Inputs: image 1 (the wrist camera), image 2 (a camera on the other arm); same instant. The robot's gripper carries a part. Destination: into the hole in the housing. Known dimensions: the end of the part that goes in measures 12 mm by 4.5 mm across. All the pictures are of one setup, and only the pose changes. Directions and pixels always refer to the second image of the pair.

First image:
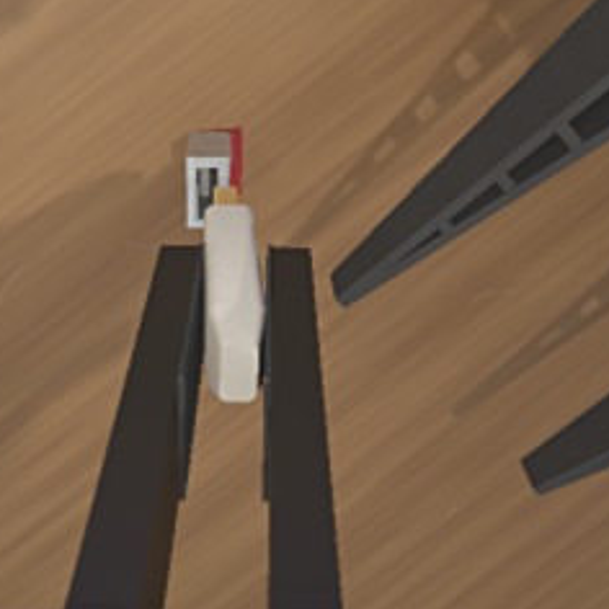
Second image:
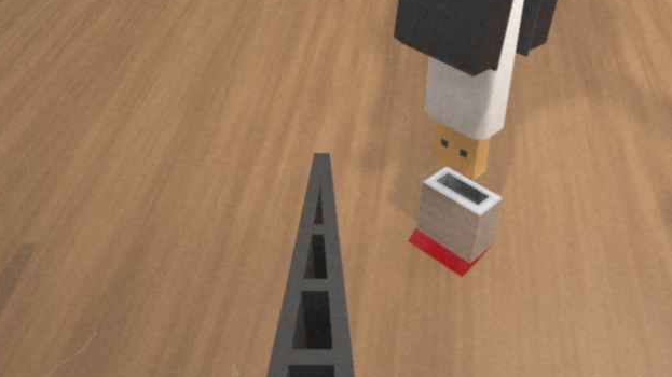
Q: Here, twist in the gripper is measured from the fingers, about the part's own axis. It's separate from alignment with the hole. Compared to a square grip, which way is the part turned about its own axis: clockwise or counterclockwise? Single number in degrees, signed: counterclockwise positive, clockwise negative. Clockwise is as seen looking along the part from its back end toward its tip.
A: -1.8

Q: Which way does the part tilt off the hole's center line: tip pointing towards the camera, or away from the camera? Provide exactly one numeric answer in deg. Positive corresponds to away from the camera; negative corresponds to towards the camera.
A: 2.4

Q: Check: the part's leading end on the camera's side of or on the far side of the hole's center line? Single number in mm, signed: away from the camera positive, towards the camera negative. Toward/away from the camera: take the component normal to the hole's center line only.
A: -3

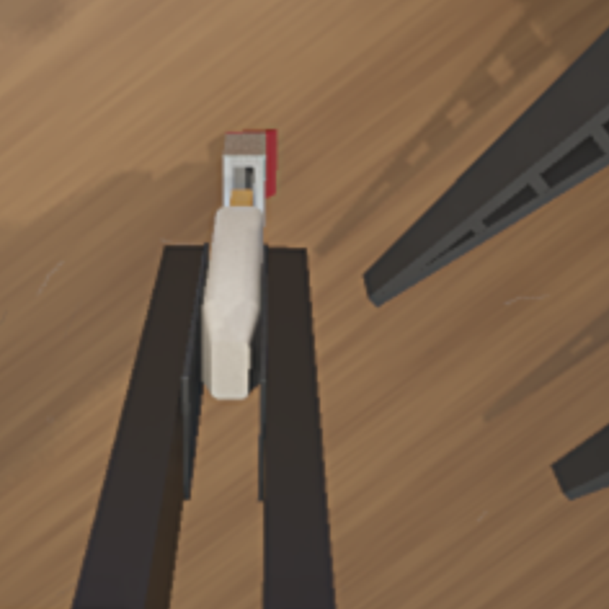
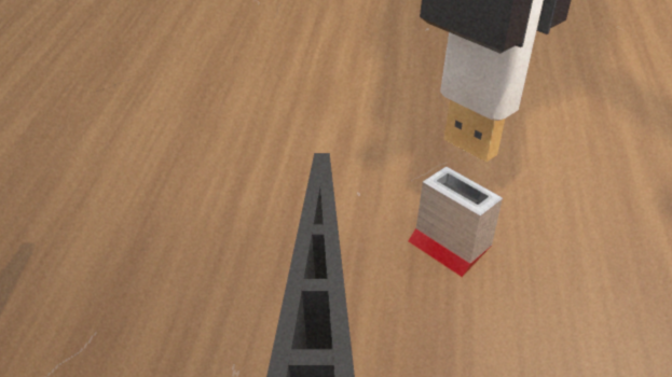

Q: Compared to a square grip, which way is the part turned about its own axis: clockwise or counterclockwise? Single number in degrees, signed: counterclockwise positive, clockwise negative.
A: 0.0

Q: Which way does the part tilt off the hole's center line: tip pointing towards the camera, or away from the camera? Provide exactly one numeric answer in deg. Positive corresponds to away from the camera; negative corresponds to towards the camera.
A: 0.0

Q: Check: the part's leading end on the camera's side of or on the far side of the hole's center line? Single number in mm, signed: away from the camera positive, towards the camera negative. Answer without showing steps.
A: 0

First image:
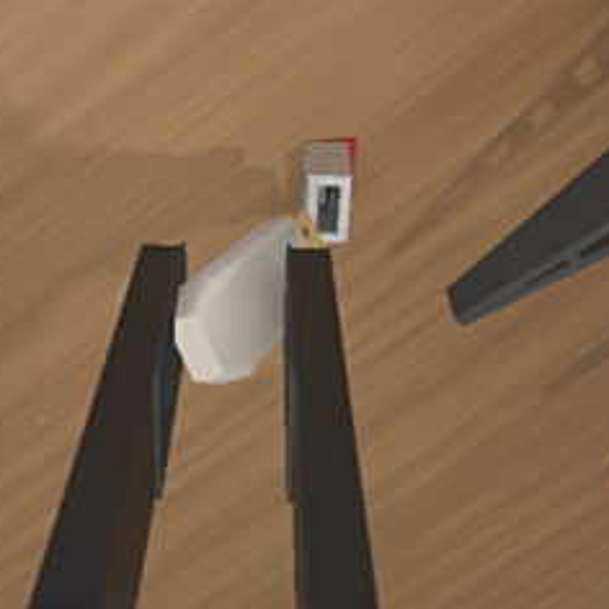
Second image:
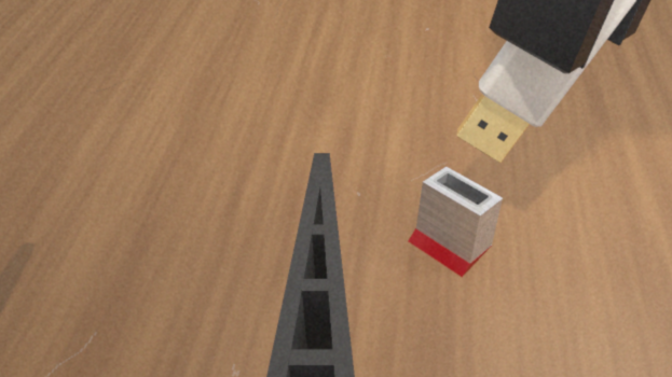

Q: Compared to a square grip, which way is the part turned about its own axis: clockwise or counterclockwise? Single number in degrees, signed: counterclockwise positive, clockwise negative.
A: 27.9

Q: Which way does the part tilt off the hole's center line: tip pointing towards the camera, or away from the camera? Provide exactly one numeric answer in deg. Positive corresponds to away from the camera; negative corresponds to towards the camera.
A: -13.2

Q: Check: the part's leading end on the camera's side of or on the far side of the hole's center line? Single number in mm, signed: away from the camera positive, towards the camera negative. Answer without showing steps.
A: 4

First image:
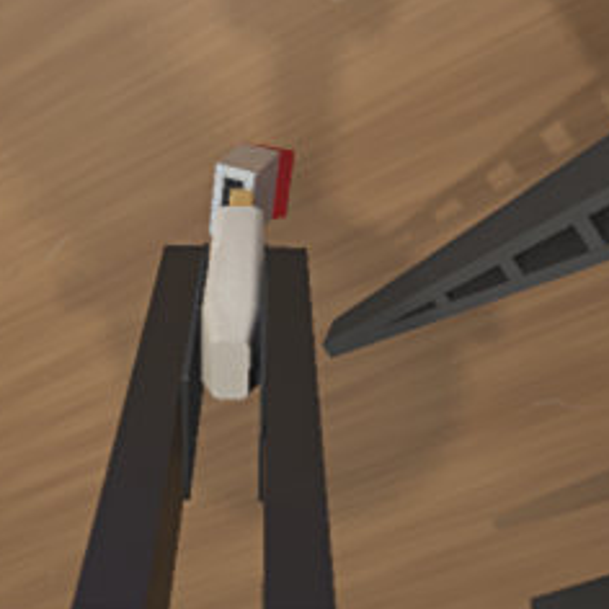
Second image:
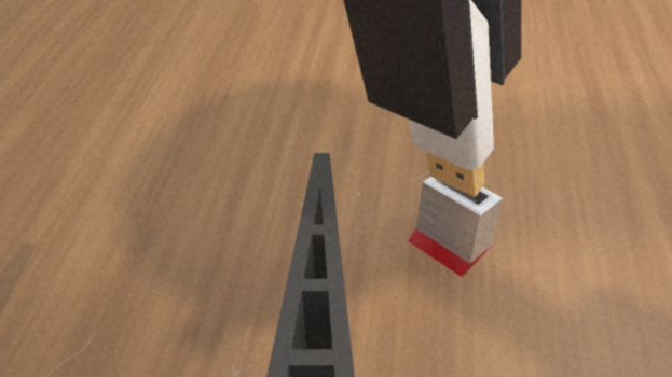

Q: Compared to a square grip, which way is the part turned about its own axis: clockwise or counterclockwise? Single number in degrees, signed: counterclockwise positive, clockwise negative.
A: 0.0

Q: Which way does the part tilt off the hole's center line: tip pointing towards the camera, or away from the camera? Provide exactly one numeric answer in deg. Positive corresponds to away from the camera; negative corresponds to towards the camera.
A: 17.6

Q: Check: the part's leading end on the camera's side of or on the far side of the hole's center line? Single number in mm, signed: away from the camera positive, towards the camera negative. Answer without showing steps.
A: -4

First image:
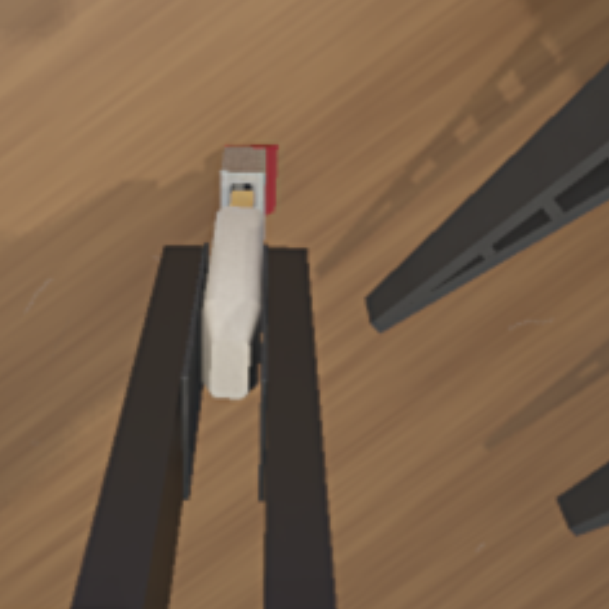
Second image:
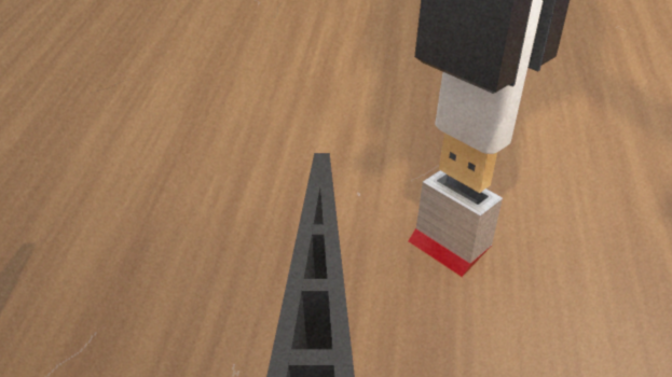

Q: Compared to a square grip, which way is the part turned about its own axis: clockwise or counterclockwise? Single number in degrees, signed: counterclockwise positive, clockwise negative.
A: -1.0

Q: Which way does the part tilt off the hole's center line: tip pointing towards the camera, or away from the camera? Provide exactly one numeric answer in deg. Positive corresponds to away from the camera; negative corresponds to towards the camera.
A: -0.1

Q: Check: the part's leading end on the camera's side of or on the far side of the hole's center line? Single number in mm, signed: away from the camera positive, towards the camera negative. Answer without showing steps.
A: 0

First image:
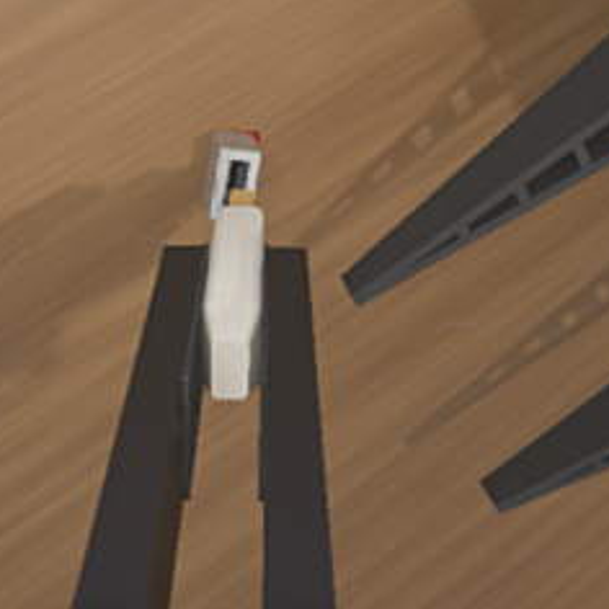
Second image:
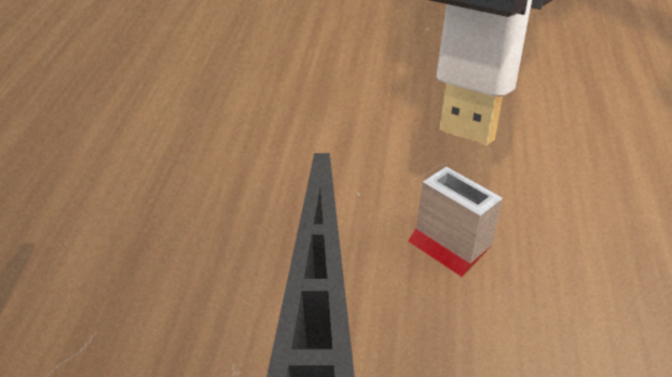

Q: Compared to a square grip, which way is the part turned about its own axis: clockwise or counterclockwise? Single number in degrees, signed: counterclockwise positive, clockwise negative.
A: 0.0

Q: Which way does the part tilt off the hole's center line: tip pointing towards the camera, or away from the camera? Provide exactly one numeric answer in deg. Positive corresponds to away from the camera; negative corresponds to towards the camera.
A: -10.9

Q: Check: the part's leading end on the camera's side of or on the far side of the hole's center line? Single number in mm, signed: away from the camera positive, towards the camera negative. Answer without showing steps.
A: 1
